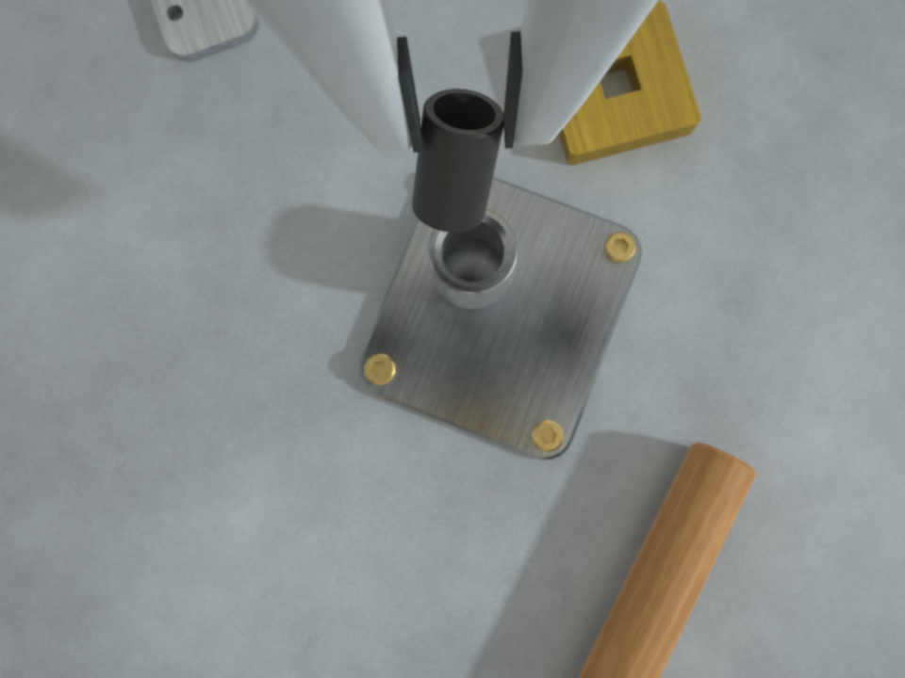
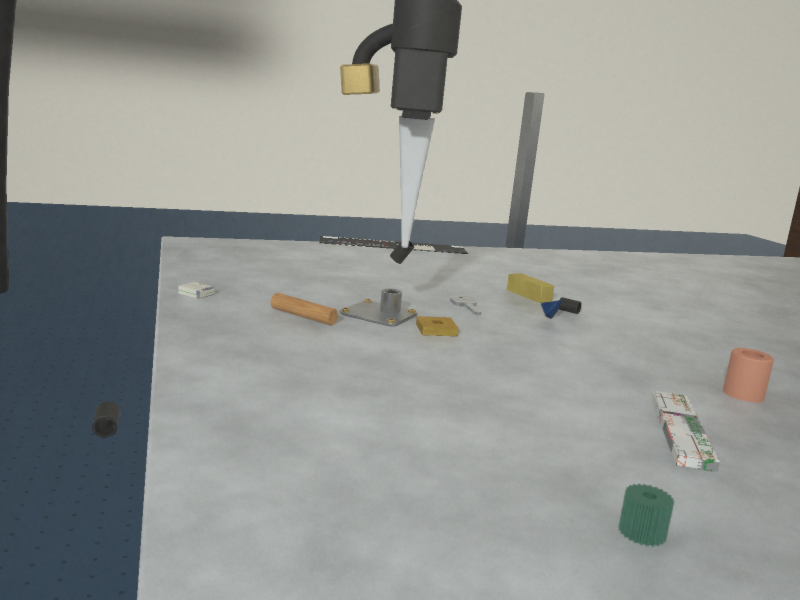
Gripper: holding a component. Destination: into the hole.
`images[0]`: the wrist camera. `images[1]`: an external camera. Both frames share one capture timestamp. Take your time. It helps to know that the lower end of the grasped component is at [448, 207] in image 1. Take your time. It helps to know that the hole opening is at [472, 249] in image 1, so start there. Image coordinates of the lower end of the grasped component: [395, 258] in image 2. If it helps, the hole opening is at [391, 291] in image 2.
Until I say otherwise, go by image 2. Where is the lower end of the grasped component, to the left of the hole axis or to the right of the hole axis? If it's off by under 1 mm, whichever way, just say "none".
none
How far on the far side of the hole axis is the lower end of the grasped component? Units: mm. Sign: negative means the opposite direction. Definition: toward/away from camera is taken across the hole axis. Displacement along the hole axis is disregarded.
3.9
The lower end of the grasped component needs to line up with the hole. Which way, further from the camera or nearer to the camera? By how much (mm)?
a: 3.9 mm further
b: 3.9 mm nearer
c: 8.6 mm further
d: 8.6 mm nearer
b
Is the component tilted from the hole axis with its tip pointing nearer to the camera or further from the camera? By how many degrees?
13.1 degrees further
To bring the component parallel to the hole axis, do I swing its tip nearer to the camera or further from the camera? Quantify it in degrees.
13.1 degrees nearer
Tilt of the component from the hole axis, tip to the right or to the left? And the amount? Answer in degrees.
31.4 degrees left
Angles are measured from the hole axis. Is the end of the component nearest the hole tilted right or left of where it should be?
left
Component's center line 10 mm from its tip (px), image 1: [456, 159]
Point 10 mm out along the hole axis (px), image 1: [472, 237]
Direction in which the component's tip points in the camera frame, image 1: [-0.13, 0.64, 0.76]
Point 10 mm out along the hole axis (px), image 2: [392, 280]
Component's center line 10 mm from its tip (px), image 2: [402, 250]
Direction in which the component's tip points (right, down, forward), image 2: [-0.59, 0.70, 0.40]
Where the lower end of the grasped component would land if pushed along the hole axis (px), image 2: [392, 290]
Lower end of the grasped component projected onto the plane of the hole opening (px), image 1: [453, 247]
